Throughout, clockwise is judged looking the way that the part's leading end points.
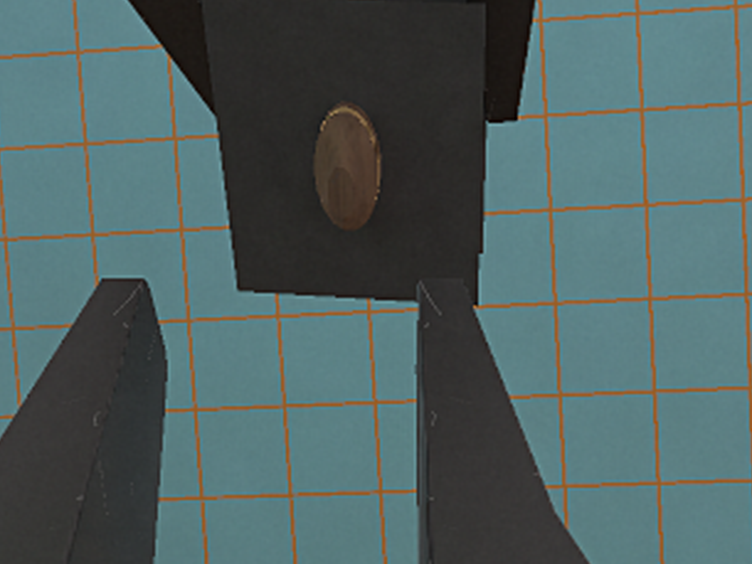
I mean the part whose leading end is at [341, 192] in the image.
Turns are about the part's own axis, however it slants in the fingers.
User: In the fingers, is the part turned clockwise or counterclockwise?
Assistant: counterclockwise
